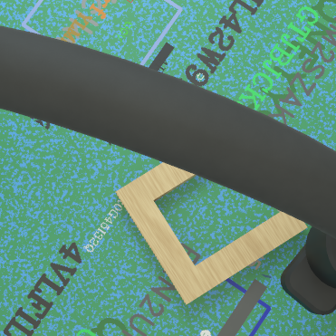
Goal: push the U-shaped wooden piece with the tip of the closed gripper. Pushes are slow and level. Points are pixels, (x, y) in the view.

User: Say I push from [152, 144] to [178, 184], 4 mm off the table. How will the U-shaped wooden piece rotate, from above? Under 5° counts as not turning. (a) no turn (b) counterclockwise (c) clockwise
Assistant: a
